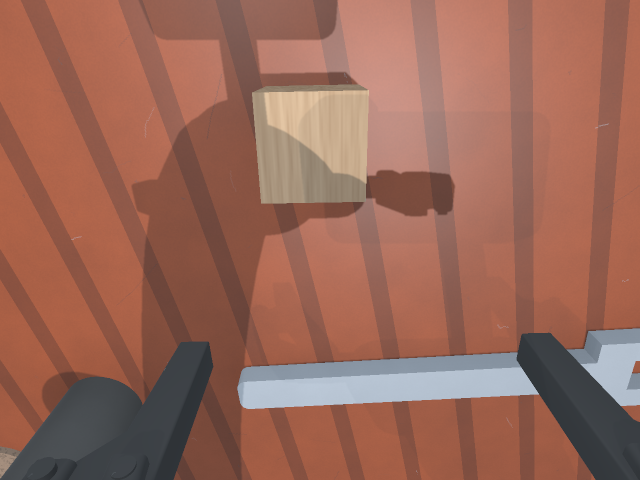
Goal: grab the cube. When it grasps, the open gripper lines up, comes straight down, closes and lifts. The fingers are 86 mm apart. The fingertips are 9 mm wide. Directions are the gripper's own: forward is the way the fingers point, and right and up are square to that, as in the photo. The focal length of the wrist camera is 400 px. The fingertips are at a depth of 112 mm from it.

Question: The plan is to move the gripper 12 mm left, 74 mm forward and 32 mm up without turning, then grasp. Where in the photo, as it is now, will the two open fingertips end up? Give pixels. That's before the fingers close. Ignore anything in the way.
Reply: [214, 176] and [420, 170]

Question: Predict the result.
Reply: It's held firmly, and lifts cleanly.
